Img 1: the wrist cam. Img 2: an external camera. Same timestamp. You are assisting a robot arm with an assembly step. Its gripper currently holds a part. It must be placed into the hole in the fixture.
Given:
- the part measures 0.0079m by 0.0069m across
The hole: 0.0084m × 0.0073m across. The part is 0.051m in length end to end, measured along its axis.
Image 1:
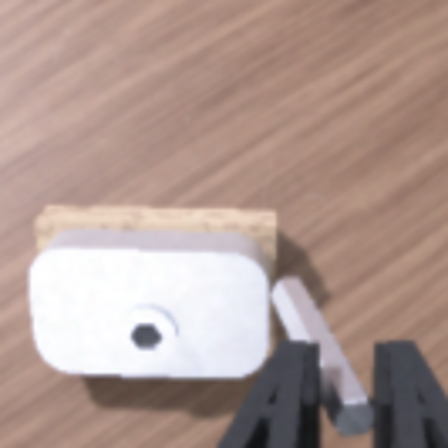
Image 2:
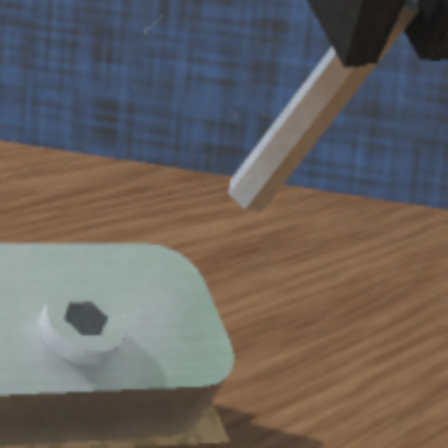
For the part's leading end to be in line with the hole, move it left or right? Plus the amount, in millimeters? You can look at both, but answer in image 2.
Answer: left, 14.1 mm
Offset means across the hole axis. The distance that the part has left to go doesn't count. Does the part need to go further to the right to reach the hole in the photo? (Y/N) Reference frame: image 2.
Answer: N
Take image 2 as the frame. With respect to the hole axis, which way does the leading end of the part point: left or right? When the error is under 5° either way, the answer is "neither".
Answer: left
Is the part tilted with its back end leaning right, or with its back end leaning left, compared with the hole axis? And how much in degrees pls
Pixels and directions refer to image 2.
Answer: right, 7°
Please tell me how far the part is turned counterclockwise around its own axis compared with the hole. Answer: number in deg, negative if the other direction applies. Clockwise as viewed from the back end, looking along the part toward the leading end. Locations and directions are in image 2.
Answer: 3
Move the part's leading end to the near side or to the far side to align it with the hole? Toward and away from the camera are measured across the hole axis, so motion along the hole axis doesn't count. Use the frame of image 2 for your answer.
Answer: near side
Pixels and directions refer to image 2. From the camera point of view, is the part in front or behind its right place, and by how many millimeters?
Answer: Behind, 34.2 mm
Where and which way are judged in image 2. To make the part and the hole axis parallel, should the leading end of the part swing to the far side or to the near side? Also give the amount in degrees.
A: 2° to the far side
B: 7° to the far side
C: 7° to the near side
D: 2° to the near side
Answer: B
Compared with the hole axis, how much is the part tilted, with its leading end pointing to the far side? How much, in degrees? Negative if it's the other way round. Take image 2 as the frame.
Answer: -7
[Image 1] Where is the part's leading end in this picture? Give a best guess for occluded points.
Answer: [288, 292]
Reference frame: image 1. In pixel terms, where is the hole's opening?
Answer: [146, 337]
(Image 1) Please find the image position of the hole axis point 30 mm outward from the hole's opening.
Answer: [126, 405]
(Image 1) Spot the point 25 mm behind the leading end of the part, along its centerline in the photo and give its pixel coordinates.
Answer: [316, 345]
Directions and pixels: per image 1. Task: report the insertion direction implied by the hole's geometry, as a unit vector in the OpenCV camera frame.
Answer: [-0.11, -0.25, 0.96]
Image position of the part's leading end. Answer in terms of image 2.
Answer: [244, 198]
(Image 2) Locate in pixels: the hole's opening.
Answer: [86, 318]
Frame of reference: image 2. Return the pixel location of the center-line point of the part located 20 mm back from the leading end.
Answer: [304, 120]
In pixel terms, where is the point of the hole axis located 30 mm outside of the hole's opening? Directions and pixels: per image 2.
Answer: [147, 200]
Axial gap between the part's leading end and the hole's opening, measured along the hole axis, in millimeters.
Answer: 11.6 mm
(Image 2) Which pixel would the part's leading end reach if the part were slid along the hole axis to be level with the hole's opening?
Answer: [220, 240]
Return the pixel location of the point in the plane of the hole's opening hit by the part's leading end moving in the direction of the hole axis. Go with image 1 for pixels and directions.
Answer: [287, 271]
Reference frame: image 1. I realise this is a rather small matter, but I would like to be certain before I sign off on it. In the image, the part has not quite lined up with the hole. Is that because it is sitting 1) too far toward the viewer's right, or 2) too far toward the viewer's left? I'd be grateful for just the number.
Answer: 1
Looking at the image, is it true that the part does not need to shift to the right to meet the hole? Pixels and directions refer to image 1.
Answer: Yes
